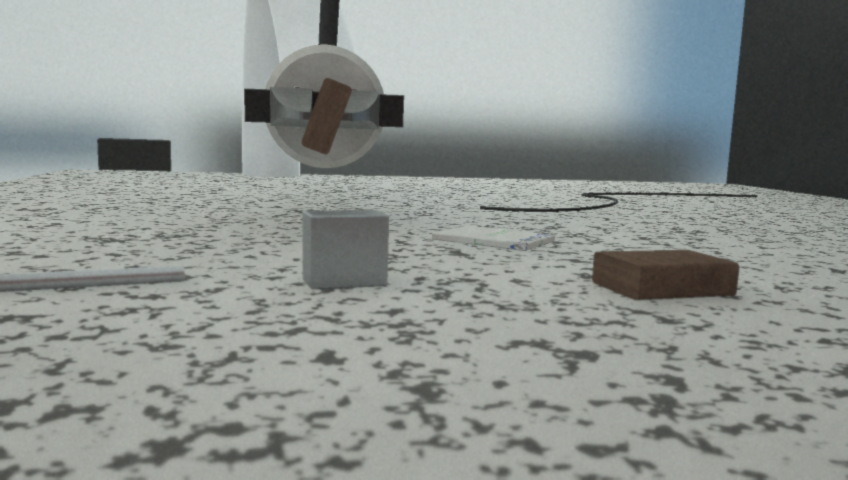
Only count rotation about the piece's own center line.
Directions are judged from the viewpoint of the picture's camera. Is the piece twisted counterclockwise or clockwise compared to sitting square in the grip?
Clockwise

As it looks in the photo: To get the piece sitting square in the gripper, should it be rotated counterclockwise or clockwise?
Counterclockwise
